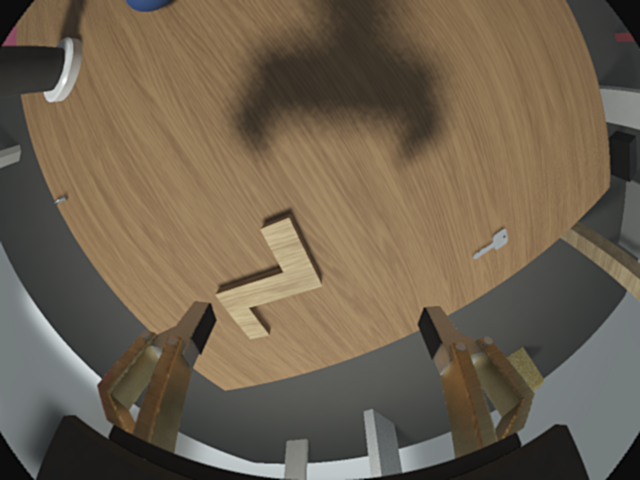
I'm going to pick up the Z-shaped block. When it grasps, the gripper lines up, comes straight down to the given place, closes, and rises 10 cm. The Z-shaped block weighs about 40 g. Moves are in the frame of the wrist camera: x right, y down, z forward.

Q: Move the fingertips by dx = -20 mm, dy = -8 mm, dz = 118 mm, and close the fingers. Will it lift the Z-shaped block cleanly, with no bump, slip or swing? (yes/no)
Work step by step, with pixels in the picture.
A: Open fingertips: [246, 267] and [349, 270]
Their height above the table: 7 mm
Way in: clear.
The fingers overlap it by 5 mm from their tips.
Width at the pads: 34 mm
Once gripped, the pads press on it about 20° from head-on.
Weight: about 40 g
Center of mass: [265, 288], 42 mm horizontally from the middle of where it's gripped
The pads can hold that.
Answer: yes

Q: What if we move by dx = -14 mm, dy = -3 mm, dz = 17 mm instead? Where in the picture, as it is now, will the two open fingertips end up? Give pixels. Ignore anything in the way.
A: [204, 295] and [384, 302]

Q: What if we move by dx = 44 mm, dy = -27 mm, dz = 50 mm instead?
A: [308, 252] and [446, 254]

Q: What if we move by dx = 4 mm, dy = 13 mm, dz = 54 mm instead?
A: [253, 308] and [394, 310]

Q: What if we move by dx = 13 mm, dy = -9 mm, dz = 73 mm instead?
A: [270, 273] and [398, 275]

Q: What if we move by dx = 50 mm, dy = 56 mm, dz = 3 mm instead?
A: [316, 405] and [473, 384]

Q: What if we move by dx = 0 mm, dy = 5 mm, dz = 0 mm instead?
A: [215, 321] and [419, 325]

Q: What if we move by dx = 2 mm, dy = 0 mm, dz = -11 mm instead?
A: [207, 319] and [433, 322]

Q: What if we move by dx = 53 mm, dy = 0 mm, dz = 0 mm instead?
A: [322, 317] and [497, 304]
